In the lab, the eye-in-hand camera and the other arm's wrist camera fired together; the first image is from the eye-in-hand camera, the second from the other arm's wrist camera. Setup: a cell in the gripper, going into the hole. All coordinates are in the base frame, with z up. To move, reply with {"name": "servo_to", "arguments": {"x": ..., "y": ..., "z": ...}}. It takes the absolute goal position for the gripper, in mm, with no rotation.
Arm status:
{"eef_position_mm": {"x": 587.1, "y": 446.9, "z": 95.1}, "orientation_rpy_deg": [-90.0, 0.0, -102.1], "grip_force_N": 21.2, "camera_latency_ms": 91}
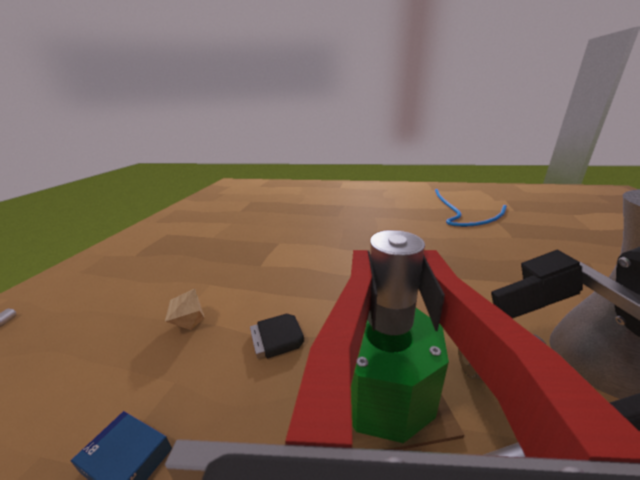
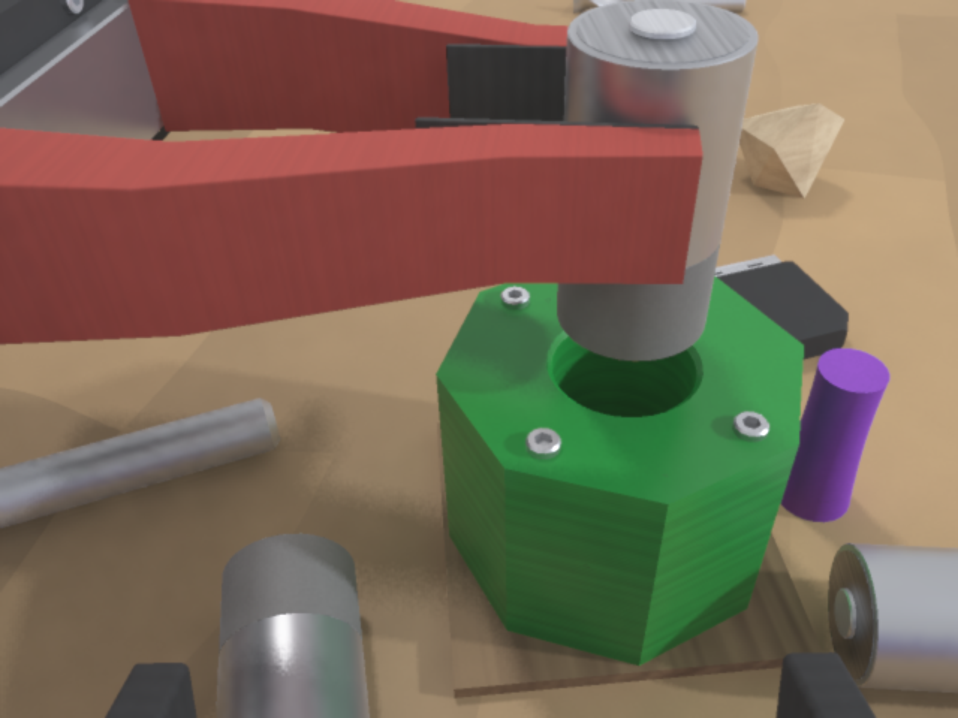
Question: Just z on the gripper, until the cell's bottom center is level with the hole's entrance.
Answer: {"name": "servo_to", "arguments": {"x": 587.1, "y": 446.9, "z": 83.9}}

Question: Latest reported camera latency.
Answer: 91 ms
